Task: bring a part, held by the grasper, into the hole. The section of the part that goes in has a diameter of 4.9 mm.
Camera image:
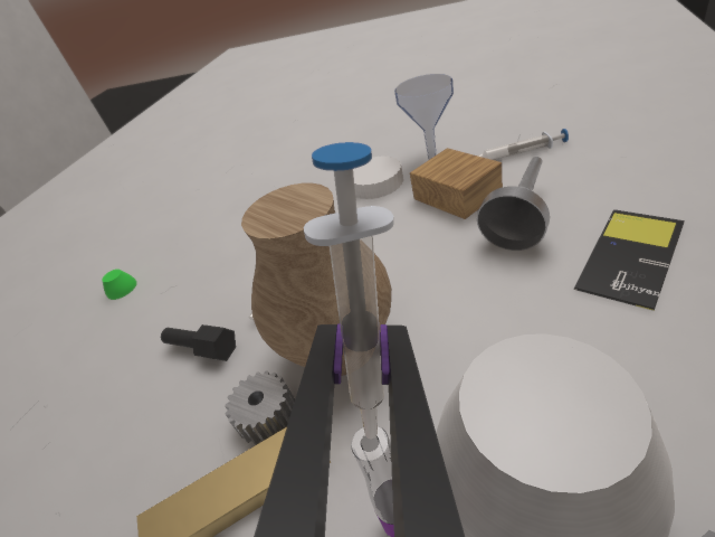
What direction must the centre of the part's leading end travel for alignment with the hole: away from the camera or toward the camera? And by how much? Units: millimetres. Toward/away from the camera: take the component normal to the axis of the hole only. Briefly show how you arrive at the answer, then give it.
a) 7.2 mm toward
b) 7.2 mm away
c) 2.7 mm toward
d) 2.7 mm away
Leading end at (371, 433), hole at (369, 442)
Gap along the axis ≈ 9.3 mm
Pushed straight in, it lands at (377, 447)
Its miss has a component of 8.1 px toward the camera
Scale that way ≈ 2.96 px/mm
Offset = 8.1 / 2.96 = 2.7 mm
Answer: d

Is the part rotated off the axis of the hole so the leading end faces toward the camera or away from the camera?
toward

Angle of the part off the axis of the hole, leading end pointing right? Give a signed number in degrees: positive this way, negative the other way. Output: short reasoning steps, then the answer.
Leading end at (371, 433)
50 mm back along its center line: (357, 302)
If it were straight, that would be at (326, 322)
The difference has a component of 36.9 px right
At about 4.31 px/mm, that's 36.9 / 4.31 = 8.6 mm
Its back end leans asin(8.6 / 50) = 10° that way, so its leading end points left
Answer: -10
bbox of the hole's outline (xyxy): [360, 433, 379, 451]
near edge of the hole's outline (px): (373, 450)
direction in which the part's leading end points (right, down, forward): [0.08, 0.83, 0.55]
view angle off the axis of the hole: 30°
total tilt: 11°
